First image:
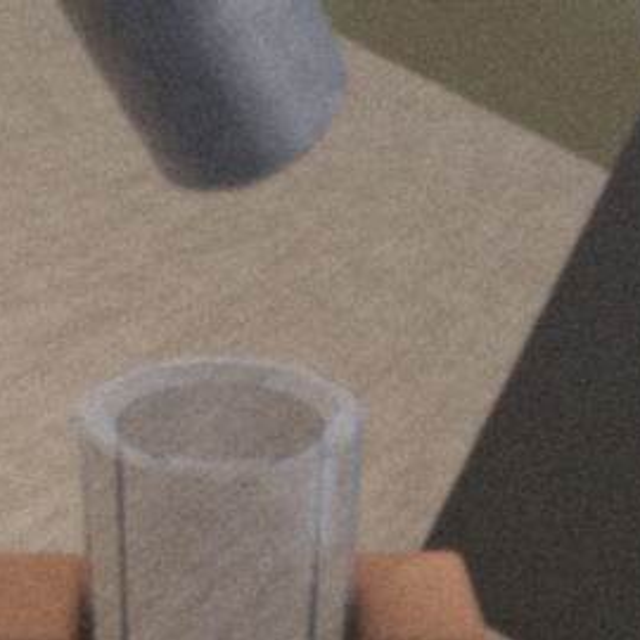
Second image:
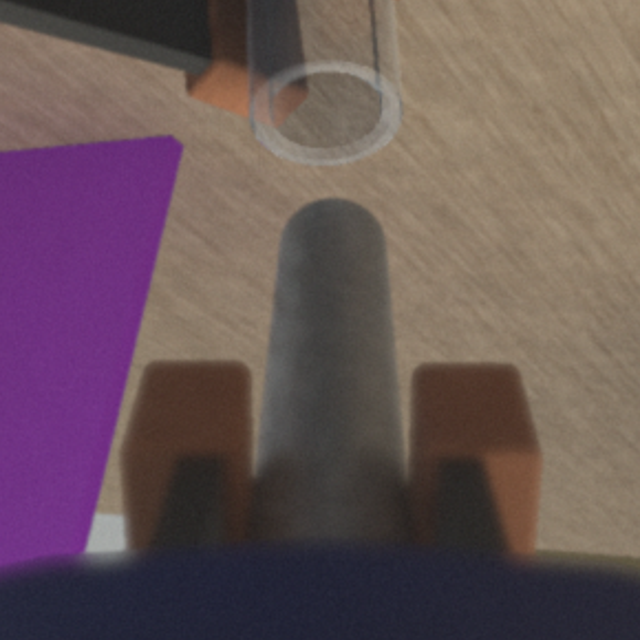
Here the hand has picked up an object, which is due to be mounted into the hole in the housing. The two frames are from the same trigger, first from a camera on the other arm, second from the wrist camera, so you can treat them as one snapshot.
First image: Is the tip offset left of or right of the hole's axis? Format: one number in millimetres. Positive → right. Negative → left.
+2.2
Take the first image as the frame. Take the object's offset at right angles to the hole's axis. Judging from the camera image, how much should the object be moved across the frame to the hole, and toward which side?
2.2 mm toward the left
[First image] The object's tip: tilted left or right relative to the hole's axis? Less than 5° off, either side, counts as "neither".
Right
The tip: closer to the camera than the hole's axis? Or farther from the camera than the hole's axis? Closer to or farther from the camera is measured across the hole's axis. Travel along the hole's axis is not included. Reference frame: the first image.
Farther
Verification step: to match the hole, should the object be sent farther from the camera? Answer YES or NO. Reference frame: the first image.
NO
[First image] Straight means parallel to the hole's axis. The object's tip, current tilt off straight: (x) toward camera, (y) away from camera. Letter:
y
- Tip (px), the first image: (256,126)
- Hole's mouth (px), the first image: (220,408)
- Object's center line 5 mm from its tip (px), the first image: (223,64)
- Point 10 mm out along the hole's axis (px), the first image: (221,267)
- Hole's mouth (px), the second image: (326,117)
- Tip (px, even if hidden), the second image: (332,246)
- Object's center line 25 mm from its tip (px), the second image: (332,323)
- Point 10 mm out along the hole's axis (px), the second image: (329,178)
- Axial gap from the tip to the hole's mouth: 18.6 mm
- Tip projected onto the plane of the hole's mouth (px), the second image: (326,131)
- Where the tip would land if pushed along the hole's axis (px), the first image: (251,399)
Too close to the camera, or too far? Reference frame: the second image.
Too far.
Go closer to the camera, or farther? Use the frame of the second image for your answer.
Closer.
